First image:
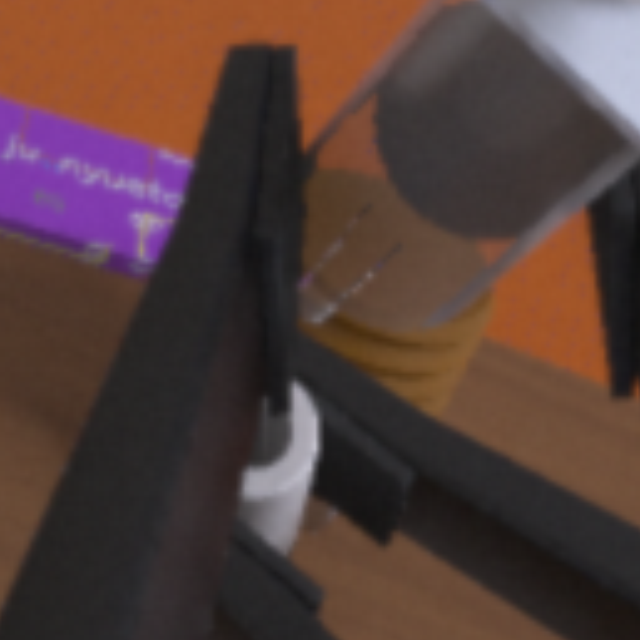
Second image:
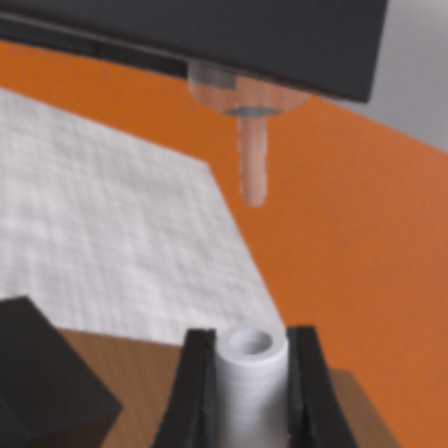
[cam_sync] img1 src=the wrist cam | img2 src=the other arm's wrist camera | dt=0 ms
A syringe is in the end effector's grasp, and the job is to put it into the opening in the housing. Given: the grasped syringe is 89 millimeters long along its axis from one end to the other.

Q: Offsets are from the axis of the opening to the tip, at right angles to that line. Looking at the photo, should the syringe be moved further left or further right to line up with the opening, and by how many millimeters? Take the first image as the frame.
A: Further left, 3.0 mm
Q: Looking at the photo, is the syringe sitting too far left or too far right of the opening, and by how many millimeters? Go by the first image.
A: Too far right, 3.0 mm
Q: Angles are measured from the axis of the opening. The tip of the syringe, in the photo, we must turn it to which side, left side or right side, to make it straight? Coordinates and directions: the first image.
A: right
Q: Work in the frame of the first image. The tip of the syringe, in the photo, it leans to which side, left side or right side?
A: left
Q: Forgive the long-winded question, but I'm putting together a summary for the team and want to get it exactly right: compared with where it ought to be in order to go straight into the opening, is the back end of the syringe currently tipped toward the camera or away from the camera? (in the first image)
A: Toward
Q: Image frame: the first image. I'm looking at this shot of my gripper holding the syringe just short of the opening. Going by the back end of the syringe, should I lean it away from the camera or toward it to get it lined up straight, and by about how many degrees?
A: Away from the camera, 7°
